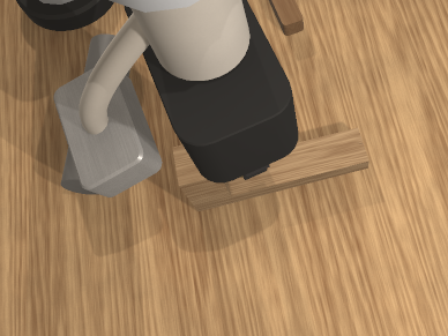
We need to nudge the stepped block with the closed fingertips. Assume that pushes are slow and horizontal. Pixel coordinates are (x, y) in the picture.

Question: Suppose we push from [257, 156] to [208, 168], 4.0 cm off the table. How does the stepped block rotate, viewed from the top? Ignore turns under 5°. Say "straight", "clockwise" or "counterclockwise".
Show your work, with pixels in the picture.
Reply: In the picture, it goes mostly left.
The center of mass is at [251, 170]. Projected to the push's height, it's at [247, 160].
The push's line passes through the center of mass.
Pushing left, through the center of mass, slides it with almost no turn.
Answer: straight
